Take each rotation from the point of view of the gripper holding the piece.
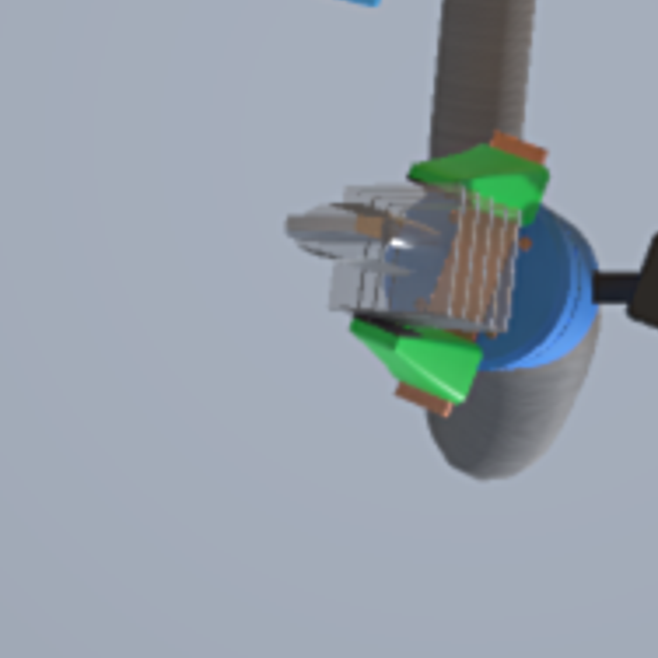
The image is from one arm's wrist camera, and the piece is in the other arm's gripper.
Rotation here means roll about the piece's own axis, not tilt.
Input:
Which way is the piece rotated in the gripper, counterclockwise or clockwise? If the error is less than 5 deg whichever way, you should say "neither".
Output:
Clockwise
